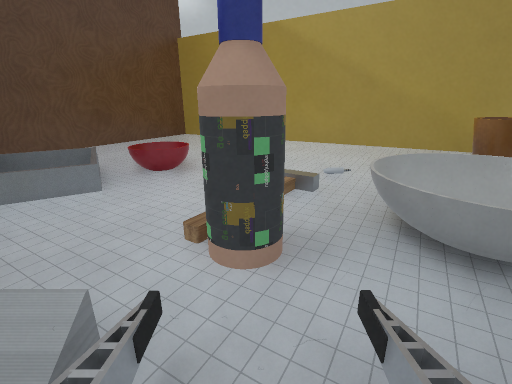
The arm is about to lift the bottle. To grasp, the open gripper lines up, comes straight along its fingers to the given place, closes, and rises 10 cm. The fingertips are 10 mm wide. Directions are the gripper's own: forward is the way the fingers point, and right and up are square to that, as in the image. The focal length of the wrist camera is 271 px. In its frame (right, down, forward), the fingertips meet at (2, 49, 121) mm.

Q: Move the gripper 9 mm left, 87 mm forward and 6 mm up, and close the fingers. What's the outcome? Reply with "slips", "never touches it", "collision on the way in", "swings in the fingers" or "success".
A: success

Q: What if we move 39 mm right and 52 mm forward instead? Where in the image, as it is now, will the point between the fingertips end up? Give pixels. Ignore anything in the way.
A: (320, 243)

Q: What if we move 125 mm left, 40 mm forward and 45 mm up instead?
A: (27, 182)

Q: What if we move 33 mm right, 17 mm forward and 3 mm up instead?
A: (324, 272)

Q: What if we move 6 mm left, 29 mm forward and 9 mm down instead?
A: (249, 278)
